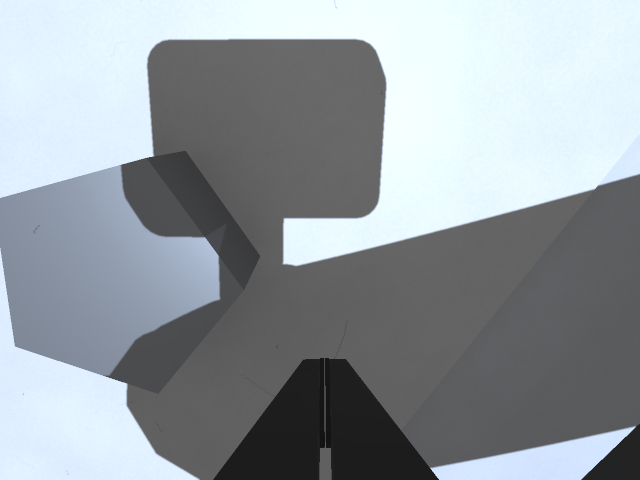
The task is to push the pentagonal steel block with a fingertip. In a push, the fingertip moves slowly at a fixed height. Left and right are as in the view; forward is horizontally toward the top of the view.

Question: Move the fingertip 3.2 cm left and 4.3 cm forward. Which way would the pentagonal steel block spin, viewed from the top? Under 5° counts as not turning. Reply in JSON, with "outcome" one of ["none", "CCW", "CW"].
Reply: {"outcome": "CCW"}
